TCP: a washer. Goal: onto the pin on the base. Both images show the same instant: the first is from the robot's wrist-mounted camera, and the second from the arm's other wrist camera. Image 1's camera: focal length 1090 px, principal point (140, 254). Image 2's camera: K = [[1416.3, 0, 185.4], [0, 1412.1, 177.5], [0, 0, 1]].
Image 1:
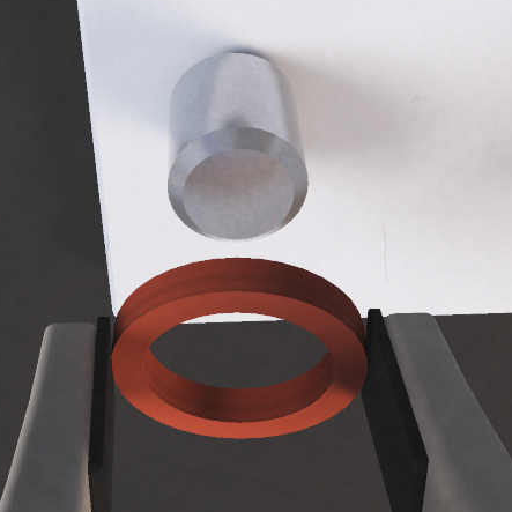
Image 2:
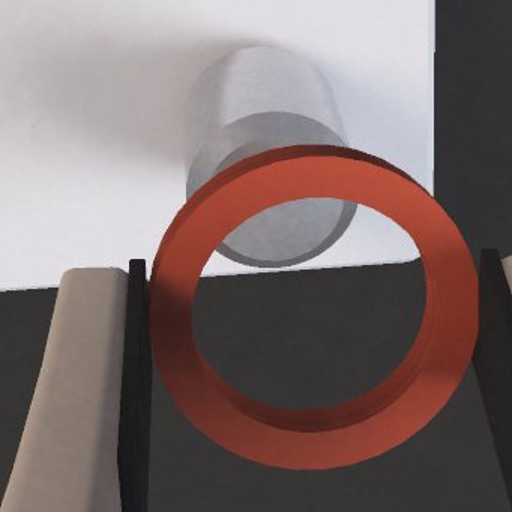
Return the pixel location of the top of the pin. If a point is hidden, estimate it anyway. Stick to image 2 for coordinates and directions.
(274, 200)
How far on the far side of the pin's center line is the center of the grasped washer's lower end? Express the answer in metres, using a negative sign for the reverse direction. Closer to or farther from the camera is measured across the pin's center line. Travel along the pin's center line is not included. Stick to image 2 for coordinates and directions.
-0.0021
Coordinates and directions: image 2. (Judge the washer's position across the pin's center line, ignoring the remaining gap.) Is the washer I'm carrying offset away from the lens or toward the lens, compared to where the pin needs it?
It's offset toward the lens.
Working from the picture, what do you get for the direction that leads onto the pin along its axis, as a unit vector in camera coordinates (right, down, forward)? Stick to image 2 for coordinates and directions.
[-0.02, -0.43, 0.90]
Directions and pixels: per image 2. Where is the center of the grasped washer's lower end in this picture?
(307, 299)
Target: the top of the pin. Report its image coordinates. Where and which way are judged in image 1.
(238, 195)
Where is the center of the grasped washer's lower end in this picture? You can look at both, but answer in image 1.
(237, 336)
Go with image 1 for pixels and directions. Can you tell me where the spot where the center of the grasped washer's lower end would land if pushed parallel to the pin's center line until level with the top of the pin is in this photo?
(230, 209)
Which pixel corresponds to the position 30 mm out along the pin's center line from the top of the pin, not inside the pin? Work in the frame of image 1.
(249, 356)
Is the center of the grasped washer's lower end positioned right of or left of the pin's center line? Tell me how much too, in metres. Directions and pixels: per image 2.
right, 0.0014 m
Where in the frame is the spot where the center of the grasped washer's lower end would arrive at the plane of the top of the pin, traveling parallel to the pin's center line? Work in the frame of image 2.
(284, 180)
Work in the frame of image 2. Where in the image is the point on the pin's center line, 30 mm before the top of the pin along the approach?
(302, 355)
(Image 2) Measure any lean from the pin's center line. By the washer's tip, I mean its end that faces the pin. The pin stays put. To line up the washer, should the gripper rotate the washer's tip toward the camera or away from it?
Rotate the tip 10° toward the camera.
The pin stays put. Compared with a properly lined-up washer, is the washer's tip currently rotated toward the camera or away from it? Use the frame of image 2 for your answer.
The tip is rotated 10° away from the camera.
